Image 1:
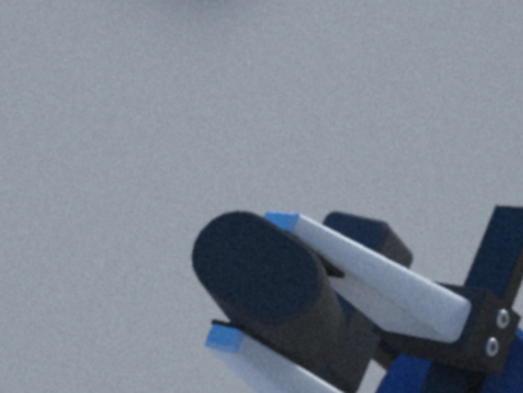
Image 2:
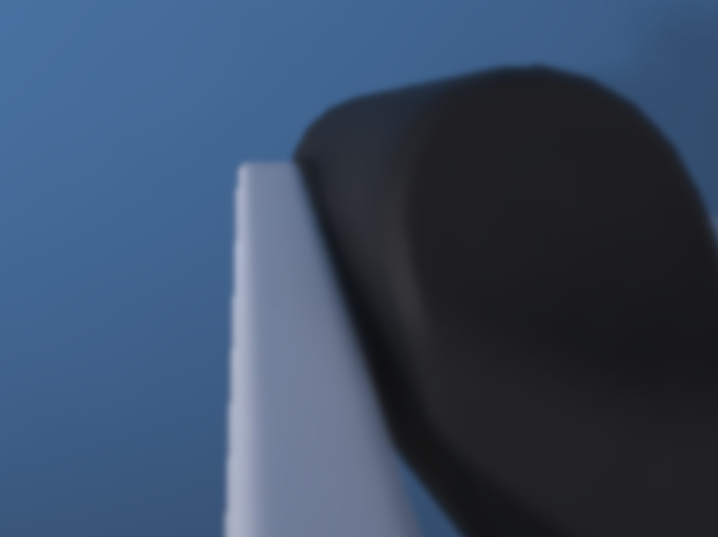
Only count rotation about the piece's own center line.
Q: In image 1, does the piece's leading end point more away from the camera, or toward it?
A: Toward
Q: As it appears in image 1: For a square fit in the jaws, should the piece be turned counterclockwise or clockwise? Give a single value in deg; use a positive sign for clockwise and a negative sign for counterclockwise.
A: -12.1
